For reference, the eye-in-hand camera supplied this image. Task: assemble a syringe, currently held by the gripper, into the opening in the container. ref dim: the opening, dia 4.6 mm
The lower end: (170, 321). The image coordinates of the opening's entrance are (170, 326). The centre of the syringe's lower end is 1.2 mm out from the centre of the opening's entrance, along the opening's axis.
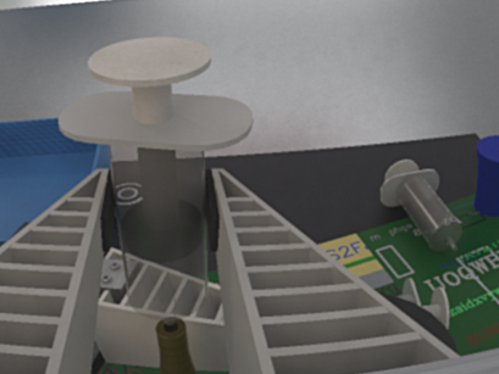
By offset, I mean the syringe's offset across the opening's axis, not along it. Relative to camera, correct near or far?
Near
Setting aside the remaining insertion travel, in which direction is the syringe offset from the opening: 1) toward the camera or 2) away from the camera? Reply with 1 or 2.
2
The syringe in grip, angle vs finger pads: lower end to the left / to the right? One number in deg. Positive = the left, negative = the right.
-4
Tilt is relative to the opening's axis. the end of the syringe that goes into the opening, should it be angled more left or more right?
right
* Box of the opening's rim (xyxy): [163, 321, 178, 332]
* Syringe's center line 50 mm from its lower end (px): (159, 190)
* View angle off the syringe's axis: 42 degrees
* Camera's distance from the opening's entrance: 17.6 cm
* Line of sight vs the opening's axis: 42 degrees
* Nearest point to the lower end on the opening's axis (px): (170, 324)
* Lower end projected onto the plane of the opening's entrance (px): (170, 323)
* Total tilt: 2 degrees
